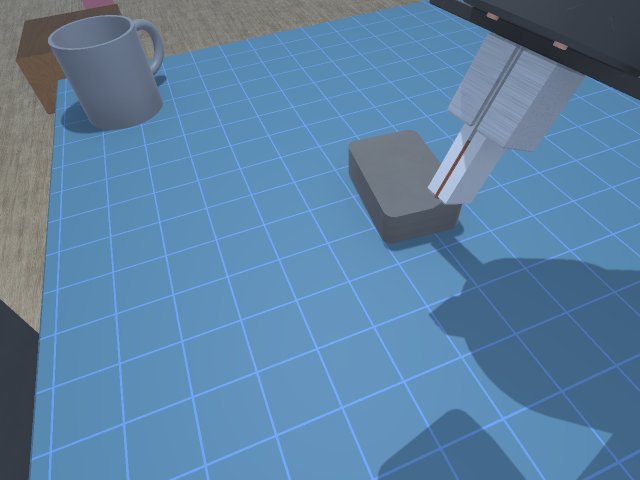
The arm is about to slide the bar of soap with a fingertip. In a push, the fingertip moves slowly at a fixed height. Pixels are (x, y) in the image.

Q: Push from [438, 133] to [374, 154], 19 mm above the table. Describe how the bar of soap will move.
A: It slides, and turns counterclockwise by about 40° (seen from above).
